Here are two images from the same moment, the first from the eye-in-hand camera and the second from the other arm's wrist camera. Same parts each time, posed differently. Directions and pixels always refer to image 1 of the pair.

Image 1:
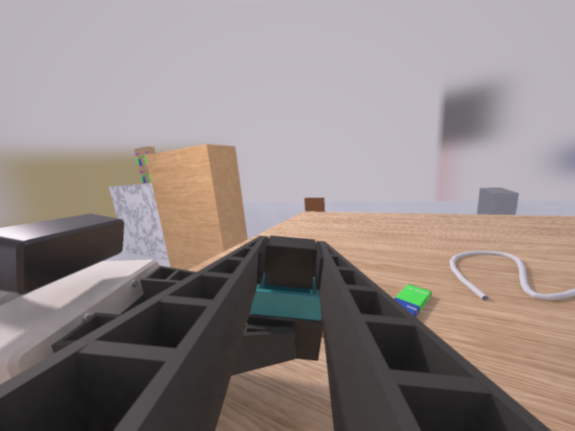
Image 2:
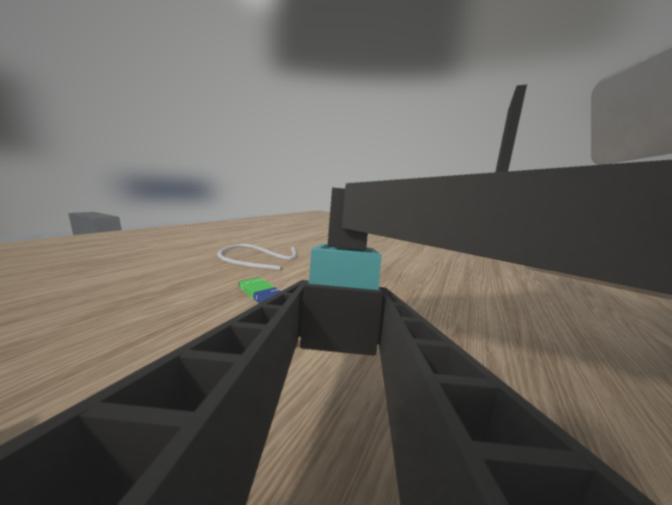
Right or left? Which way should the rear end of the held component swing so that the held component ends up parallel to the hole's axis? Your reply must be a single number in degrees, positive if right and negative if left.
0
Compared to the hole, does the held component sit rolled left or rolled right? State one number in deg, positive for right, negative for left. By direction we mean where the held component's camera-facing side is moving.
0
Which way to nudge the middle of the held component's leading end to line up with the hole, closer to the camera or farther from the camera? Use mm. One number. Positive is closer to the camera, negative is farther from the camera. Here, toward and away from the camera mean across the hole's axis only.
0
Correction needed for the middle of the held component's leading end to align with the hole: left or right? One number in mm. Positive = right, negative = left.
0
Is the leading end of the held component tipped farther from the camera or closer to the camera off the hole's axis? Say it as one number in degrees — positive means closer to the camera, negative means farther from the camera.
0
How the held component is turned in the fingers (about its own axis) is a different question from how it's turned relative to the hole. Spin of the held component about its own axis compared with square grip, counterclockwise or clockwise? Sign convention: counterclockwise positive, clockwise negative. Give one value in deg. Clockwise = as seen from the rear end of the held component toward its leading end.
0
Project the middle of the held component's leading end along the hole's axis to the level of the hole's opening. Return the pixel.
(288, 280)

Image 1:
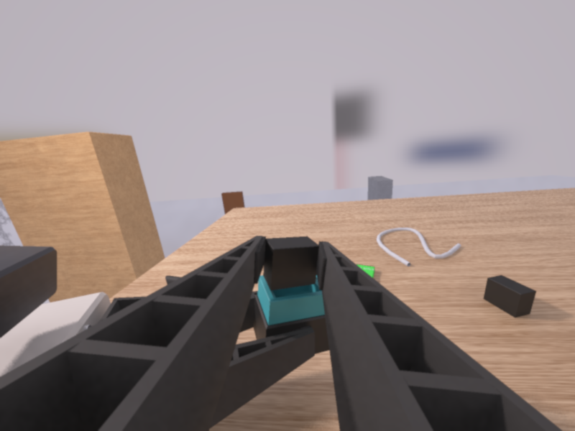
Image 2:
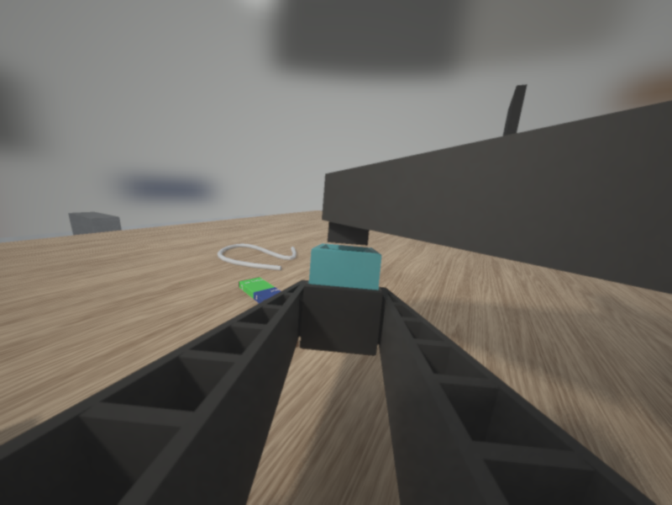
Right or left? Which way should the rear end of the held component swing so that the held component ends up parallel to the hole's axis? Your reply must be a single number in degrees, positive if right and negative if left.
0
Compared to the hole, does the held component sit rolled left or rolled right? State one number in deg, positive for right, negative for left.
1
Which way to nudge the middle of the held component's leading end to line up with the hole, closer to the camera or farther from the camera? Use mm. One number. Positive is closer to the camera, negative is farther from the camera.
-1
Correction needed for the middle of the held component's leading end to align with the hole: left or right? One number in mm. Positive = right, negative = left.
4
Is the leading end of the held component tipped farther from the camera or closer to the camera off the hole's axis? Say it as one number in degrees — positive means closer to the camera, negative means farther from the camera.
0
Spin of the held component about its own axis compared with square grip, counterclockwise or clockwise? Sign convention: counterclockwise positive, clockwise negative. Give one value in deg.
23
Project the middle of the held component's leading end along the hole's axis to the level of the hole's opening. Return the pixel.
(288, 284)
